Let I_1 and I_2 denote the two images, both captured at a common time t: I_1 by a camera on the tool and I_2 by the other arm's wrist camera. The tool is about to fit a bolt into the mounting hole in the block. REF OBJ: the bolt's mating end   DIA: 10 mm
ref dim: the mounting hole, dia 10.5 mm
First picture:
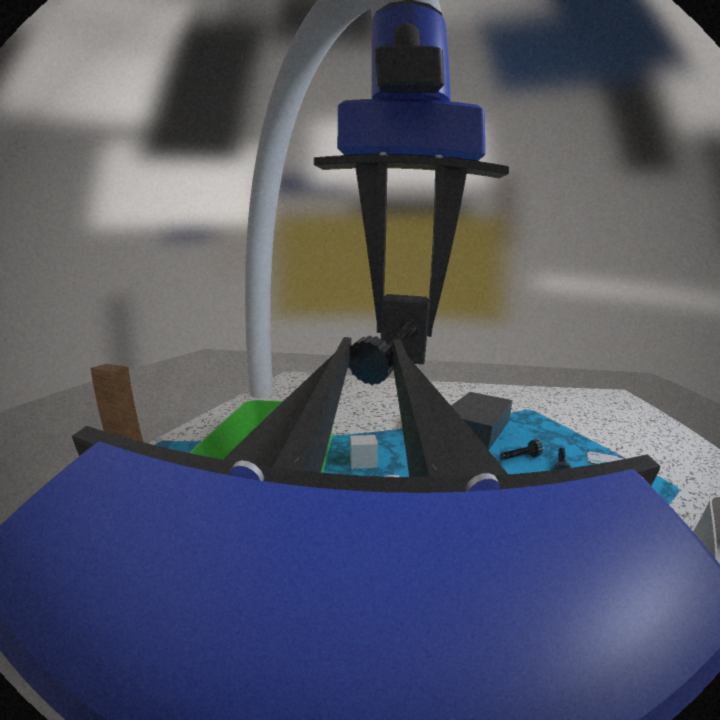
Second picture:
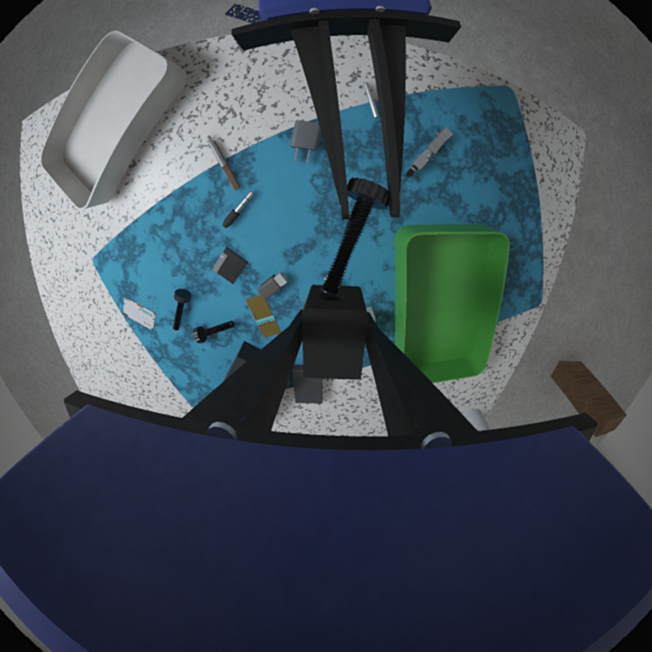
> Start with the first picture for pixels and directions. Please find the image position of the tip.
[410, 325]

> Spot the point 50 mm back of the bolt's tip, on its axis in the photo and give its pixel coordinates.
[377, 354]

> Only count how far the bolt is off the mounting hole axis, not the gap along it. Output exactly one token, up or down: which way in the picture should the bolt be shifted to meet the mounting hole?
down

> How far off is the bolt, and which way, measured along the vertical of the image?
4.7 mm toward the top

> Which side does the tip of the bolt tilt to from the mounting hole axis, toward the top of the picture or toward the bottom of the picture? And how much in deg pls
up, 9°

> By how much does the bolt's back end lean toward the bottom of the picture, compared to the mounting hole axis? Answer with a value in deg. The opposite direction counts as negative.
9

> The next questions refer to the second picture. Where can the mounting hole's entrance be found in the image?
[331, 296]

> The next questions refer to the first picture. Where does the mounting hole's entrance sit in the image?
[407, 331]

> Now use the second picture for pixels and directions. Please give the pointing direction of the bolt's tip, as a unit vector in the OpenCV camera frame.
[-0.36, 0.90, 0.26]

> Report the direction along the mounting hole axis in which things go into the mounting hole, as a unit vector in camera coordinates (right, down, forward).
[-0.02, 0.90, 0.43]

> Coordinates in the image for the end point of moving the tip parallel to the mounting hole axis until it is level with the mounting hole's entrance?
[328, 298]

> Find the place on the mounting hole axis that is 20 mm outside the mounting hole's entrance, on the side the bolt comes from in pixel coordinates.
[332, 260]

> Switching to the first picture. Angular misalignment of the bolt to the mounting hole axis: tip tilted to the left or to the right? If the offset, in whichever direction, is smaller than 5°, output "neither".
right

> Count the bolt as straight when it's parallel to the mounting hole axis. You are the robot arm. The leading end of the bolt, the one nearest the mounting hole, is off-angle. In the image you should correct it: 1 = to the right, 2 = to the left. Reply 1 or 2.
2

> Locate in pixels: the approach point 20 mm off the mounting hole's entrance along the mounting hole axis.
[407, 337]

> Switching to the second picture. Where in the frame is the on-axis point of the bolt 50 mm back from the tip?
[363, 206]

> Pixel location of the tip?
[328, 292]

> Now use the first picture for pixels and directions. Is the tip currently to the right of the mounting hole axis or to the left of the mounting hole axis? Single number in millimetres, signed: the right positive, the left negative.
1.7

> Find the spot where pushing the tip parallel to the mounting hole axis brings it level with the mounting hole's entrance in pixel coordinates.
[410, 324]

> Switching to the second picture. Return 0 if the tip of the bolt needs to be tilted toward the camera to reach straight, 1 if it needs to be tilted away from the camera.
1
